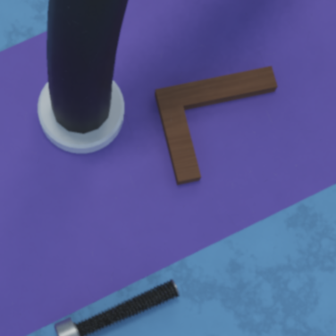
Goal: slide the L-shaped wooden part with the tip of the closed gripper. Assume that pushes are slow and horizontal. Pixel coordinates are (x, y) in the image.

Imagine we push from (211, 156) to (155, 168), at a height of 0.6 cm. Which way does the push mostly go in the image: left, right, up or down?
left

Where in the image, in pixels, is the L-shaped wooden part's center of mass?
(202, 111)

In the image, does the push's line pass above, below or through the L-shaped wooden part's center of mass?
Below it

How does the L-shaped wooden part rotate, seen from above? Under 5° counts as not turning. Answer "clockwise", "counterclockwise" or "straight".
clockwise
